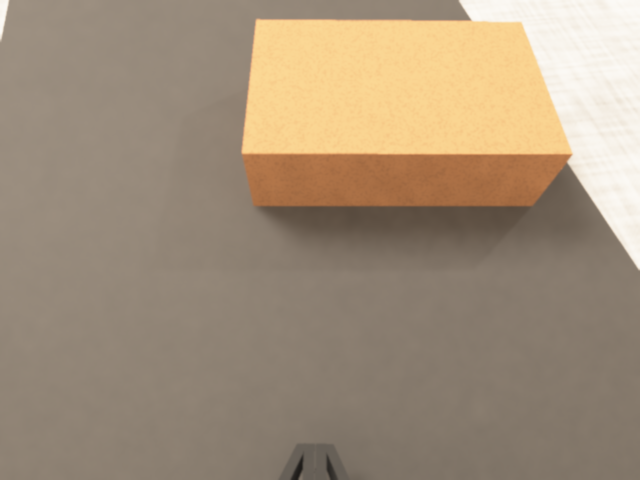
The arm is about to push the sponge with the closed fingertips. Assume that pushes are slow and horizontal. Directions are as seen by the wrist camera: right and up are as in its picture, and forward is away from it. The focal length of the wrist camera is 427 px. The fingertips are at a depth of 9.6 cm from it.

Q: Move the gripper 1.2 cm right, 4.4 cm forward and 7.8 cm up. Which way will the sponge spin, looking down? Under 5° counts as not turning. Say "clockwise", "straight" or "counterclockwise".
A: clockwise
